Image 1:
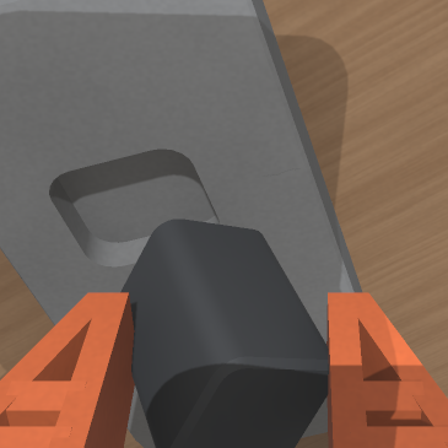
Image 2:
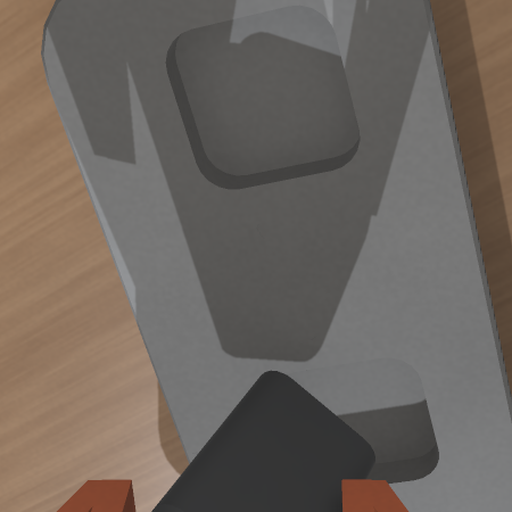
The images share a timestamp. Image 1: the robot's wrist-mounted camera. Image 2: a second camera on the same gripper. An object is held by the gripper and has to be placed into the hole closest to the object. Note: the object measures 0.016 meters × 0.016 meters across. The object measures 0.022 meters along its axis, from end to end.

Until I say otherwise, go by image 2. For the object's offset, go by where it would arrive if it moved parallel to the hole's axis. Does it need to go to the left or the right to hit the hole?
right
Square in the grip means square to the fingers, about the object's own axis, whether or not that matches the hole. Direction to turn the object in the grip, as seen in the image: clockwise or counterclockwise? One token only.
counterclockwise
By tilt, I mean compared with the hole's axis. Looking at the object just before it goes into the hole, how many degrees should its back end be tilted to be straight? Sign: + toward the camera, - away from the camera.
+6°
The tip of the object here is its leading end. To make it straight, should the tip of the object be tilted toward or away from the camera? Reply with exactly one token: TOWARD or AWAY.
AWAY
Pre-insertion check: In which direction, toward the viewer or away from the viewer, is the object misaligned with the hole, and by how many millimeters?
Toward the viewer, 2.8 mm
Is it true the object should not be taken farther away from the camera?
No
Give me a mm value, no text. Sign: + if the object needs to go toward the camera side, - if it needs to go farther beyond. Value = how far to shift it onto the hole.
-2.8
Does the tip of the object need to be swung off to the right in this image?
No.
